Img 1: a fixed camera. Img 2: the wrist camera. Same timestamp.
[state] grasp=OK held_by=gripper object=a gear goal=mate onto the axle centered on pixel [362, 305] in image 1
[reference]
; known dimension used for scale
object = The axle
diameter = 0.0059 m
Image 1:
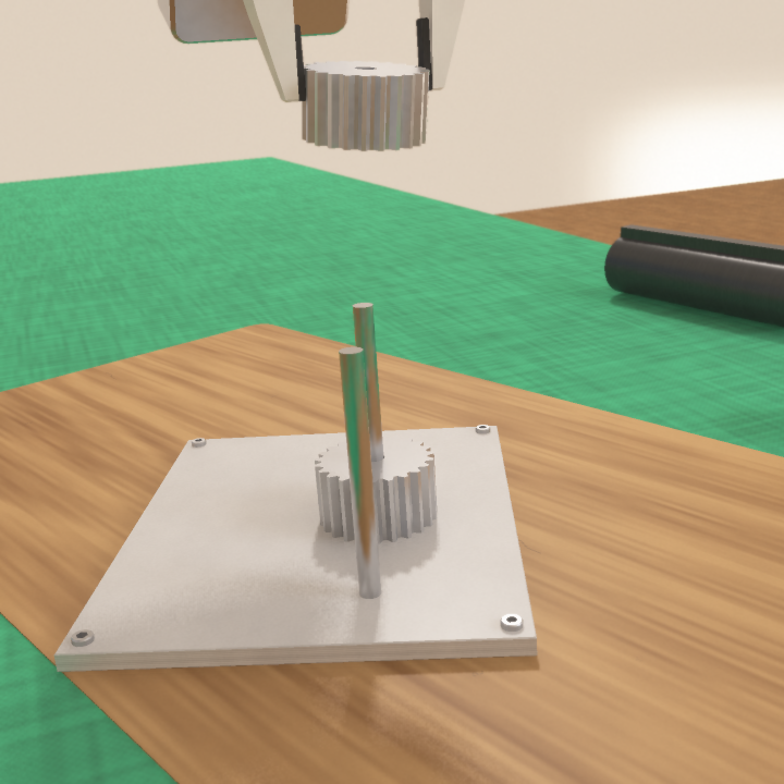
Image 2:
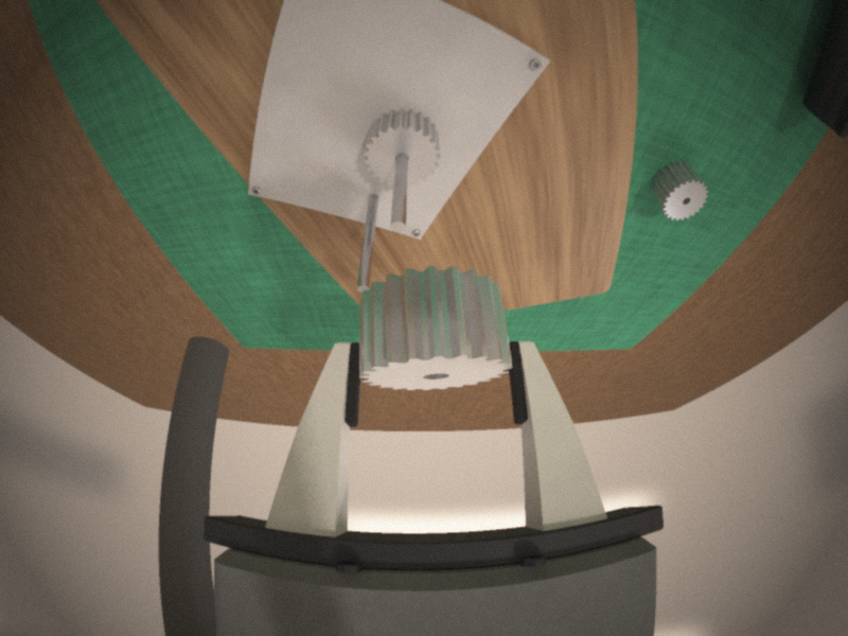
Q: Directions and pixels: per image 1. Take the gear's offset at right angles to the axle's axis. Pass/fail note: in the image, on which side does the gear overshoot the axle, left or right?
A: Right

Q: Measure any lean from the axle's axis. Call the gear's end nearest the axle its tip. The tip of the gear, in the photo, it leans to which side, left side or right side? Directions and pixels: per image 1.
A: left

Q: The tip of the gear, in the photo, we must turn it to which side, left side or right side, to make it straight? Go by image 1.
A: right

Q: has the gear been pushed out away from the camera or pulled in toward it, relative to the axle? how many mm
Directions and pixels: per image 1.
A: pushed out away from the camera, 20.1 mm

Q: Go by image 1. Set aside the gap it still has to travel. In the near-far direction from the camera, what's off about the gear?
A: It's too far from the camera.

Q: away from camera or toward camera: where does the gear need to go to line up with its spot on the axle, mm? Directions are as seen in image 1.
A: toward camera, 20.1 mm

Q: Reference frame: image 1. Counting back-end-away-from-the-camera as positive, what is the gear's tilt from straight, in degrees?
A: -6 degrees
